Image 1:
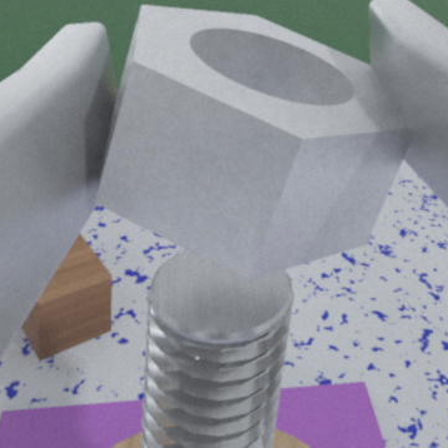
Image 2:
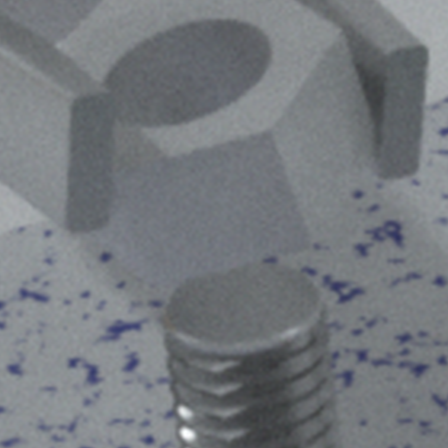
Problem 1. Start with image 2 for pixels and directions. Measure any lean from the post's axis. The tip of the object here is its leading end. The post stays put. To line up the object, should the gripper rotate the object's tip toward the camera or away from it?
Rotate the tip 5° toward the camera.
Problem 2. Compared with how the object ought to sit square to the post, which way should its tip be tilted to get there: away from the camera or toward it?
Toward it
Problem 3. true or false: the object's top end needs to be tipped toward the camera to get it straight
false
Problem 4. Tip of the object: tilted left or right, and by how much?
Right by 11°
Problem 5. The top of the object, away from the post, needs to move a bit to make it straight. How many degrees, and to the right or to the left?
11° to the right
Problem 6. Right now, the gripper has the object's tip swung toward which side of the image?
Right
